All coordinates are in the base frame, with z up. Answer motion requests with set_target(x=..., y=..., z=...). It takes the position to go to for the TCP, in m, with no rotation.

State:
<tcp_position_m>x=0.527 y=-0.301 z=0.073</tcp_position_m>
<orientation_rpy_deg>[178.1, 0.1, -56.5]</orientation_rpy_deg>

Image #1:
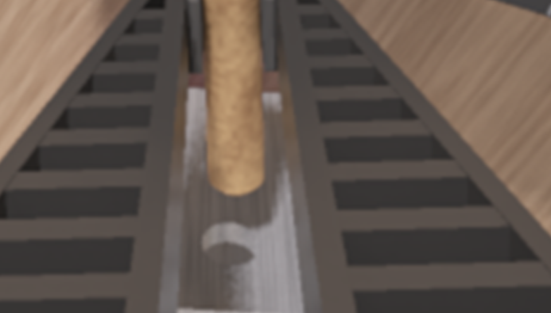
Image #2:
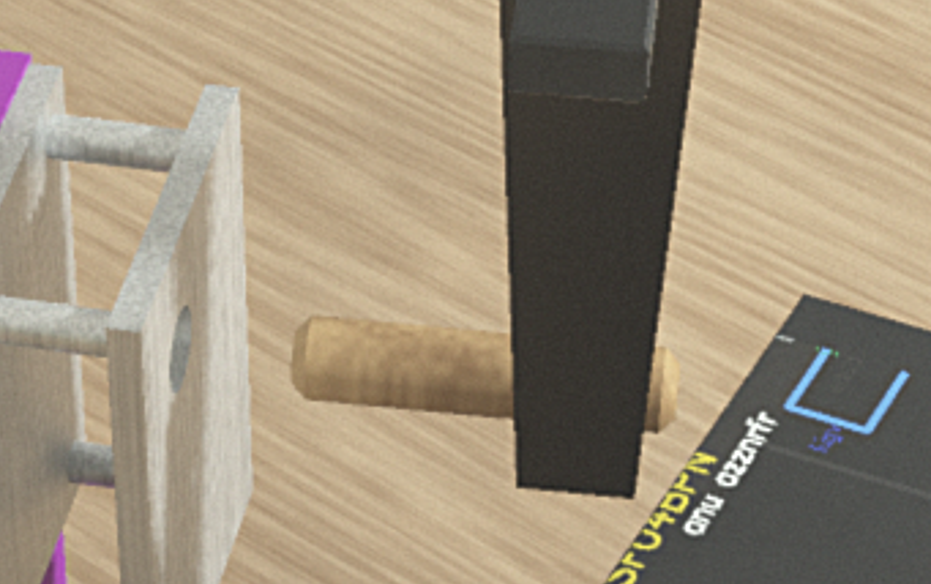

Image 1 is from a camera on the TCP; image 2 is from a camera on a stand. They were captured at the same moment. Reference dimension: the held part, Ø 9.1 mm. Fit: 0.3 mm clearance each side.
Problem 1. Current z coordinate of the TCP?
0.073 m
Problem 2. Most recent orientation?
[178.1, 0.1, -56.5]
